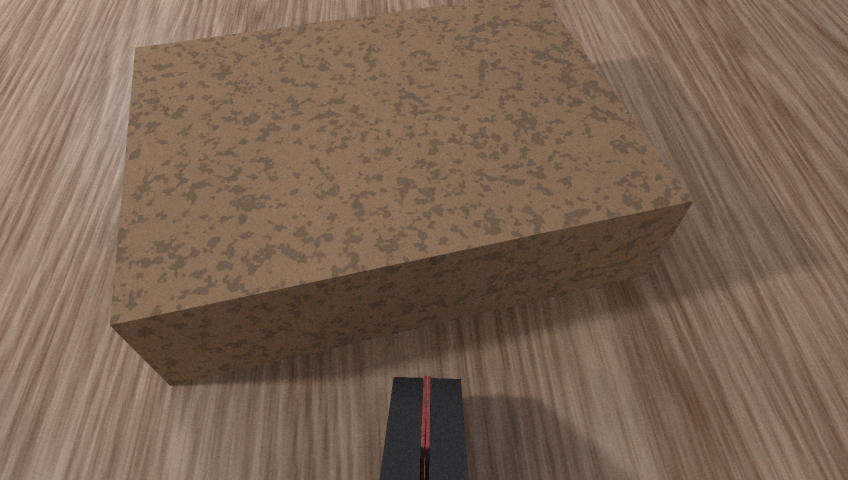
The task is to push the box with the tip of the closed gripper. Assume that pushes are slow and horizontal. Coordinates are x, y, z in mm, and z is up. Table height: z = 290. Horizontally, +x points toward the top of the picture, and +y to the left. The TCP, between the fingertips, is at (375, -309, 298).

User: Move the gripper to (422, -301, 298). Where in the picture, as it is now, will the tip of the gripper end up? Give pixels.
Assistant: (400, 254)

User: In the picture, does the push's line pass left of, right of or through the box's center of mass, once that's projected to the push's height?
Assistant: Through it

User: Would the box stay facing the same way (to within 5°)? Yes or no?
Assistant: Yes

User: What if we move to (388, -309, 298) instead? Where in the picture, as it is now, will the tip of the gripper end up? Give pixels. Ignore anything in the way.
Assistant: (426, 358)

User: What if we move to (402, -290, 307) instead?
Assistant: (358, 292)
